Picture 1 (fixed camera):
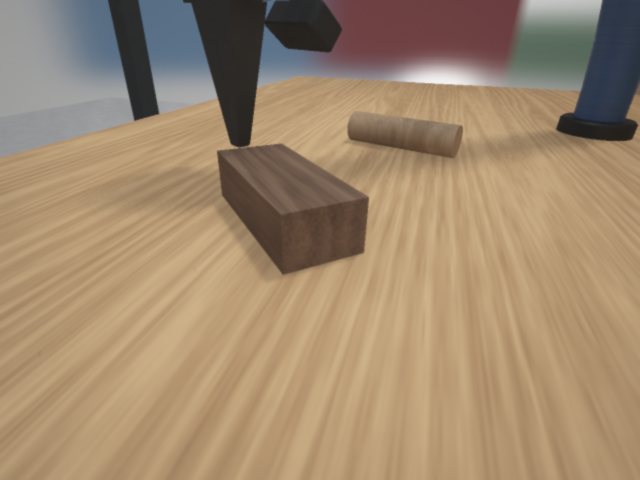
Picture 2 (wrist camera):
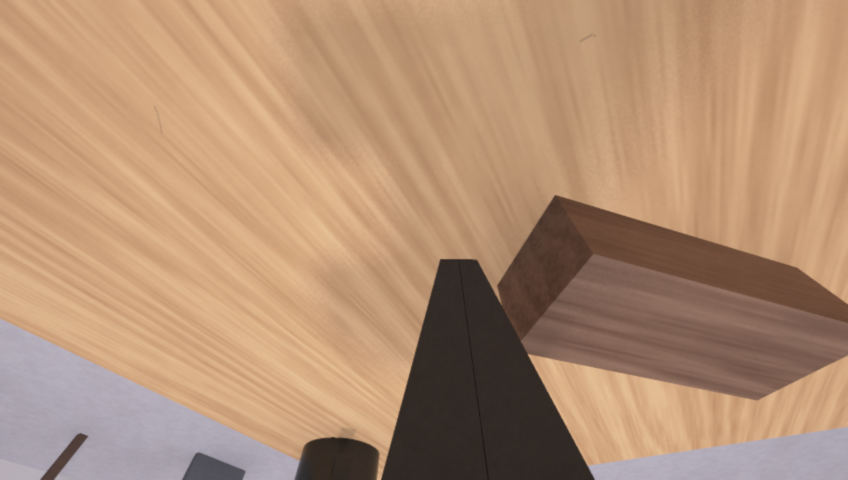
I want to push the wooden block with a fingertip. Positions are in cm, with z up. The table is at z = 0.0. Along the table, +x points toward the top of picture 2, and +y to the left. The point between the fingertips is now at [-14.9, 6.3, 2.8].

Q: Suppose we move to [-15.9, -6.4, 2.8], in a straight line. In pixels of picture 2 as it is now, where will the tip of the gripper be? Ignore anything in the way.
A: [813, 295]

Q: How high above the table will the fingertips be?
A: 2.8 cm

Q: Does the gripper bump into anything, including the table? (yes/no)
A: yes

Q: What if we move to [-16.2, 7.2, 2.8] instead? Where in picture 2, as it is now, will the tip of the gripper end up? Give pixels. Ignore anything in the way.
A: [430, 296]

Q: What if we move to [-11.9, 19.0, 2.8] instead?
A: [18, 186]

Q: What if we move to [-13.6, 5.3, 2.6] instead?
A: [488, 236]

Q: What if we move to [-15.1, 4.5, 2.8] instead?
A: [507, 274]

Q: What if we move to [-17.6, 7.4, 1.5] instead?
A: [425, 295]

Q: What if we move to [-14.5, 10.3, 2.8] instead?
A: [339, 260]
